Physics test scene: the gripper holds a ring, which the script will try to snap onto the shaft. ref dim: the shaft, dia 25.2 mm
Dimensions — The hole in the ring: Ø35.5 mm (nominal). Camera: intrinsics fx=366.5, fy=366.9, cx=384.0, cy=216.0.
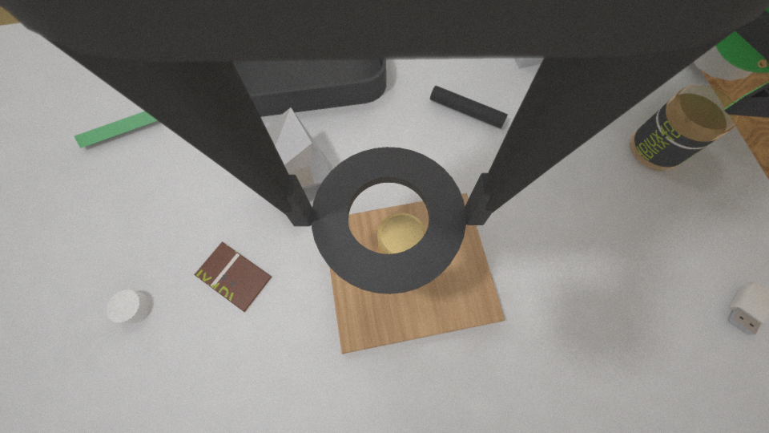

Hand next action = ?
Move the ring 6.8 mm right. Then slide it straight on.
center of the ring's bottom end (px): (388,218)
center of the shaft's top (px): (402,234)
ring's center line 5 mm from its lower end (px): (388,214)
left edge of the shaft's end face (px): (381,233)
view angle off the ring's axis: 21 degrees
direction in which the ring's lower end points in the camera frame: [0.01, 0.36, 0.93]
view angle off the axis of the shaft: 19 degrees
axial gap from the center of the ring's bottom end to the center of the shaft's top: 23.8 mm
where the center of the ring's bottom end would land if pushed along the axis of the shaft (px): (388,235)
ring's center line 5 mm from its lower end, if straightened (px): (388,214)
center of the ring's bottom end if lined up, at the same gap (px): (403,217)
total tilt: 0 degrees
